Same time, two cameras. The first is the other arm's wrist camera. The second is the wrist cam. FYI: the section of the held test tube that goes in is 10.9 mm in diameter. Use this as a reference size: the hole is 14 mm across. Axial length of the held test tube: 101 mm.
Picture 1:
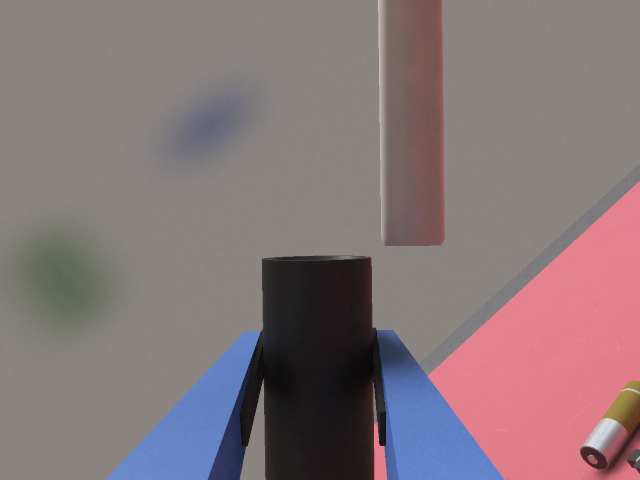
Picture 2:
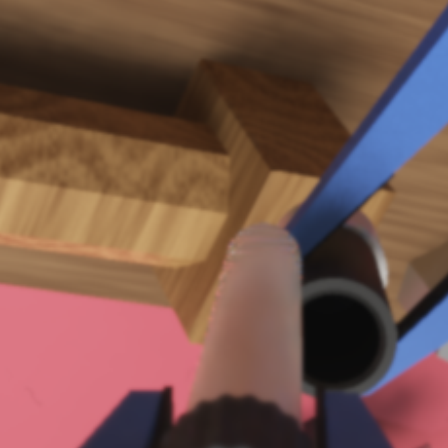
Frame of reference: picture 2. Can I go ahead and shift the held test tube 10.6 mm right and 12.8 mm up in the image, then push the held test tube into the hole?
No. That move goes the wrong way. Shift the held test tube 10.6 mm right and 12.8 mm down in the image. Then push it straight in.
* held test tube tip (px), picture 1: (413, 245)
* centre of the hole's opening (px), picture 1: (316, 257)
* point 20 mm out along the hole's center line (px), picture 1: (314, 142)
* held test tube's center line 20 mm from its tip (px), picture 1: (411, 128)
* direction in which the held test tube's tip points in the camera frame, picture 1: [0.01, 1.00, 0.02]
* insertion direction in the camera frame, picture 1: [0.01, 1.00, 0.02]
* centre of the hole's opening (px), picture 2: (333, 340)
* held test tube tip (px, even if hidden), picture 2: (263, 258)
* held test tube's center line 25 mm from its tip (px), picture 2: (258, 296)
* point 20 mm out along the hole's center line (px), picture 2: (337, 378)
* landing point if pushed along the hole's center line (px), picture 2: (263, 255)
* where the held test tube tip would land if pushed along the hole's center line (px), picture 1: (413, 256)
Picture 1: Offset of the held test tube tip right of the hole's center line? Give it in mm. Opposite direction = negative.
16.6
